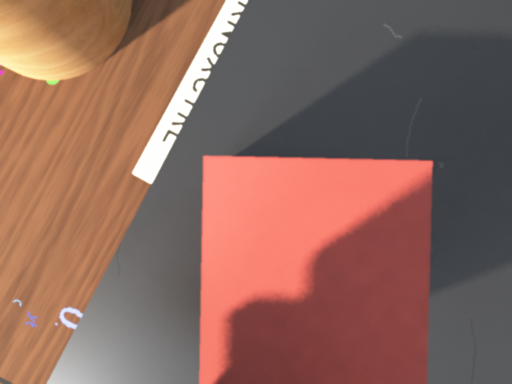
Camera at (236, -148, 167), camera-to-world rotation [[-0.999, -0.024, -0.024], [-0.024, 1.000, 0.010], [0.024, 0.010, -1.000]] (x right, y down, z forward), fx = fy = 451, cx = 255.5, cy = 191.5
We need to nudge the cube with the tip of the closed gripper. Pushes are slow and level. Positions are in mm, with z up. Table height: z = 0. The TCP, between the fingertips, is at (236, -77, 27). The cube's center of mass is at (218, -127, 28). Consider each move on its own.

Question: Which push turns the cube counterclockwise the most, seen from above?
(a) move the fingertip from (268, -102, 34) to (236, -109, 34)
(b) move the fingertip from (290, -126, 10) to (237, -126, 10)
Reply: (a)

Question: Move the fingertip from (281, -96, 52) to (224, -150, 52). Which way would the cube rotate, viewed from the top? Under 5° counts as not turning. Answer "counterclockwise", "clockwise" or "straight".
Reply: clockwise

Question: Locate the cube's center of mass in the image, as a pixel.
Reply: (301, 255)
